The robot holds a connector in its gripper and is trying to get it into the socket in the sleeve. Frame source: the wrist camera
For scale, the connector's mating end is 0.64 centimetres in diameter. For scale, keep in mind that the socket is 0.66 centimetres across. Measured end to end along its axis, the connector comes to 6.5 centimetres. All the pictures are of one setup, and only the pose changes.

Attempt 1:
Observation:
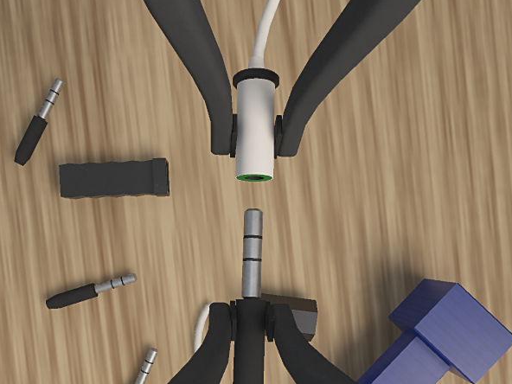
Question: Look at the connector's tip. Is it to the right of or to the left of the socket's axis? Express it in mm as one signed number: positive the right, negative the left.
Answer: 0
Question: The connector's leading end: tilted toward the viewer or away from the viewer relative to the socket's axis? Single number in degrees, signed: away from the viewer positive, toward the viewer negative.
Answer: 3
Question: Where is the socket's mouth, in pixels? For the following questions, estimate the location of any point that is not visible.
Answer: (254,177)
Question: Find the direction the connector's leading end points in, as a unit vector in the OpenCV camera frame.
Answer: [0.04, -1.00, 0.08]

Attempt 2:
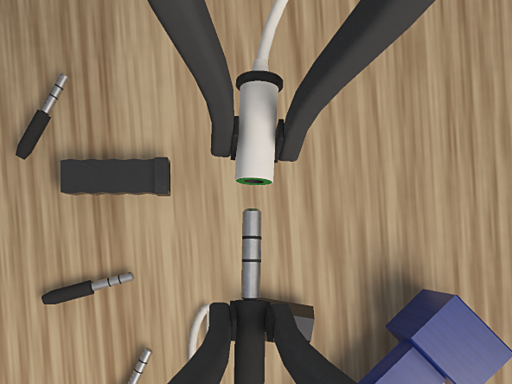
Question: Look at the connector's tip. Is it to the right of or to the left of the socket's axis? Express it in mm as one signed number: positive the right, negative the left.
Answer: 0
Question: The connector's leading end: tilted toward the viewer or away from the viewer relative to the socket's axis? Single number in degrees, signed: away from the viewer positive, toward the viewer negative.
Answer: 0
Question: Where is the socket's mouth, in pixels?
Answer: (253,181)
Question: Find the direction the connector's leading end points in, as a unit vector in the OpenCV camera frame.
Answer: [0.02, -1.00, 0.03]

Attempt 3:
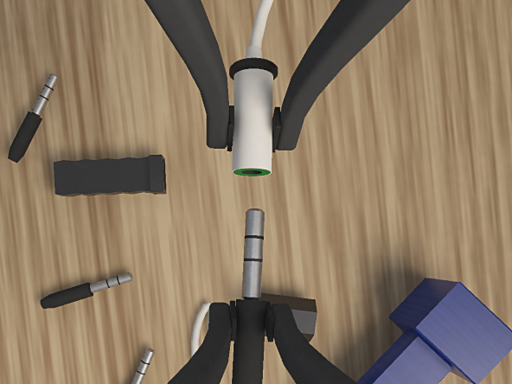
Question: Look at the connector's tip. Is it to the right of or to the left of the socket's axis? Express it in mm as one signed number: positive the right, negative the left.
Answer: 1
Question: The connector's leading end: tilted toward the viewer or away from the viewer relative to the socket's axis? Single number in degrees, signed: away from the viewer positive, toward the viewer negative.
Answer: 2
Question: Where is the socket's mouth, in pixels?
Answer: (251,172)
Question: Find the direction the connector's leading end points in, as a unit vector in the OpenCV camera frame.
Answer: [0.05, -1.00, 0.07]

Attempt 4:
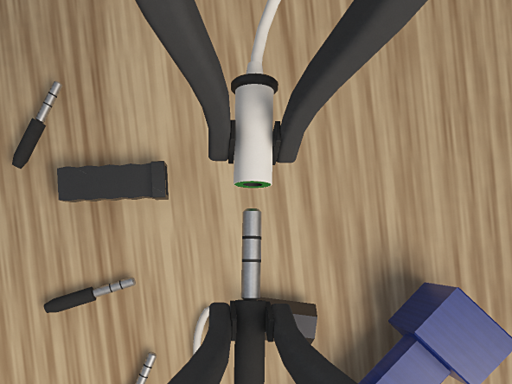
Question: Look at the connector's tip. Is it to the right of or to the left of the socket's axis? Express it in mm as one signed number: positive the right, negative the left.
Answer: 0
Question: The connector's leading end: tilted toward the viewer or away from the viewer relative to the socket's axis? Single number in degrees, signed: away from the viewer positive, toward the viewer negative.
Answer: 0
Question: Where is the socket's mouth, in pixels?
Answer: (252,184)
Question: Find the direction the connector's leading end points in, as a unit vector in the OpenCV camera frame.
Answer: [0.02, -1.00, 0.03]

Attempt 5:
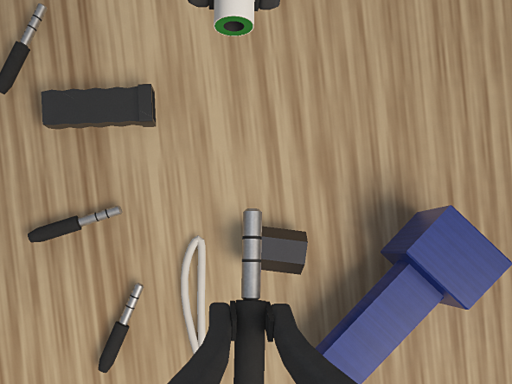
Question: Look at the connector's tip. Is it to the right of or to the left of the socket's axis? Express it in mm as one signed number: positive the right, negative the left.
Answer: 7
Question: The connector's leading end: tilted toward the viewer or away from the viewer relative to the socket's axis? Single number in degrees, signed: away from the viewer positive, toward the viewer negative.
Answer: 0
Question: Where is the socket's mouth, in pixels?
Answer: (233,26)
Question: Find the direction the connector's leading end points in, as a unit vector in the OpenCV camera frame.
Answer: [0.02, -1.00, 0.03]

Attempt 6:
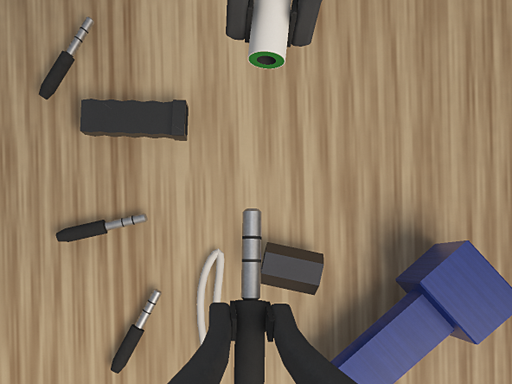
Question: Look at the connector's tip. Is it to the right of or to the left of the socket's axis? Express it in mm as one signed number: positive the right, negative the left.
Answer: 1
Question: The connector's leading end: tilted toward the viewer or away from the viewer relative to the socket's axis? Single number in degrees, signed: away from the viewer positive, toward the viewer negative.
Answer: -1
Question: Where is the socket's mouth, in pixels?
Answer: (266,60)
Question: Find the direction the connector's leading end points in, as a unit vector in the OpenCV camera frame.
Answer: [0.02, -1.00, 0.03]

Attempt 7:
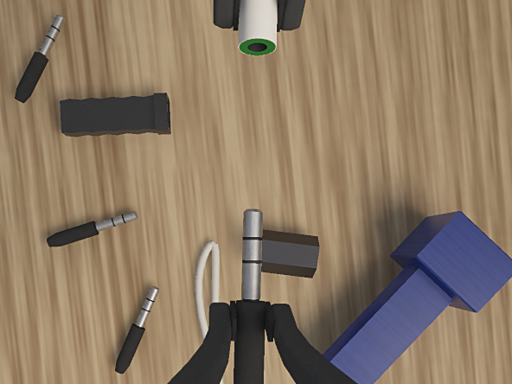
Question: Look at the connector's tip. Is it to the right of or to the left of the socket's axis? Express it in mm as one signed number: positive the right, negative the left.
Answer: 0
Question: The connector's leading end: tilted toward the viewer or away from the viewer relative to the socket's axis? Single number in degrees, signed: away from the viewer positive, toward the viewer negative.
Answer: -3
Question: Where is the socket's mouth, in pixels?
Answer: (257,47)
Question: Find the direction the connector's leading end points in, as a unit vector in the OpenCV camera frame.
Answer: [0.03, -1.00, -0.03]

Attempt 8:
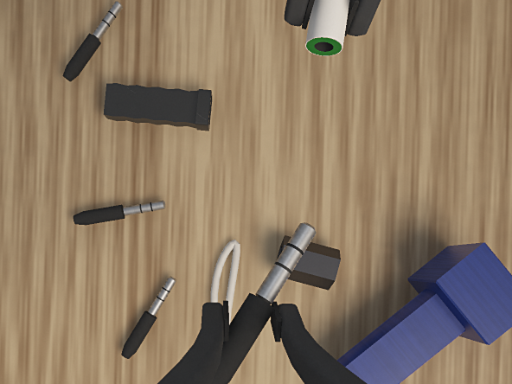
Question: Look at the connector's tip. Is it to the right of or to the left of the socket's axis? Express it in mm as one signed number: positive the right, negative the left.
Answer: 4
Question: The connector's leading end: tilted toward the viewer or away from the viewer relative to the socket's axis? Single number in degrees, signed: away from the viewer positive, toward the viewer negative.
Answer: 9
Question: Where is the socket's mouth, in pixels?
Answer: (323,46)
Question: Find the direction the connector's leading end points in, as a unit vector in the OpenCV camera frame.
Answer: [0.54, -0.83, 0.13]
